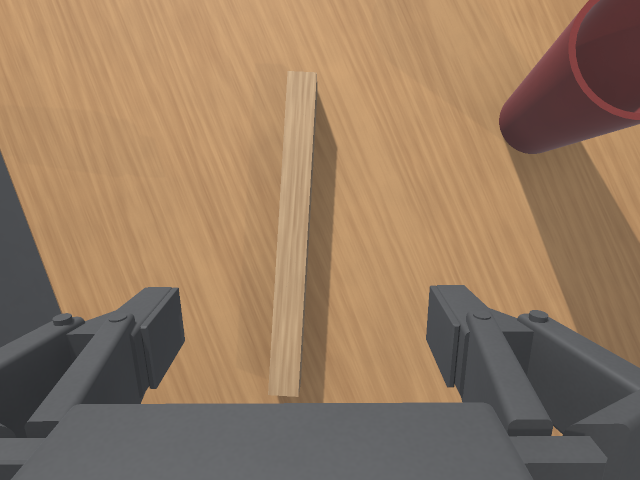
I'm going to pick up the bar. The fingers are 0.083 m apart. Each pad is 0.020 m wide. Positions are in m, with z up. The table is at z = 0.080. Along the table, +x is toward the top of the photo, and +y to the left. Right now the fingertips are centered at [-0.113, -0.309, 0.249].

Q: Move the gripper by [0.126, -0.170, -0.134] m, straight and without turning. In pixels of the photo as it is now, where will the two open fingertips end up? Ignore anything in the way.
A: [507, 97] and [633, 95]

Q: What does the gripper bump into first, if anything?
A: The cup

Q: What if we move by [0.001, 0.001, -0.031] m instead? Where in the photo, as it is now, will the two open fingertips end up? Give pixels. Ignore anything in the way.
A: [205, 302] and [406, 301]

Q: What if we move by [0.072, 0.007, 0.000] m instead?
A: [164, 105] and [404, 102]

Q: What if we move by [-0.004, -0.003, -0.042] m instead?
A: [222, 309] and [411, 308]
